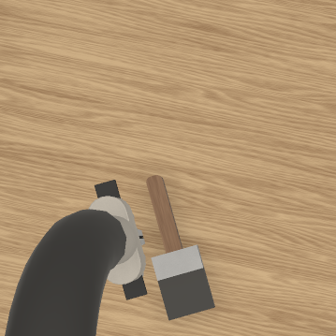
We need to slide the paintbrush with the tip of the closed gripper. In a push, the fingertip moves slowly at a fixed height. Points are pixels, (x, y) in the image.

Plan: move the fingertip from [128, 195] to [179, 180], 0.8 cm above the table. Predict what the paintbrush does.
It slides, and turns clockwise by about 20° (seen from above).

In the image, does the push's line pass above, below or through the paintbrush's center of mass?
Above it

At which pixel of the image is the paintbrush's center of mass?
[176, 258]

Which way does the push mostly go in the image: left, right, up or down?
right
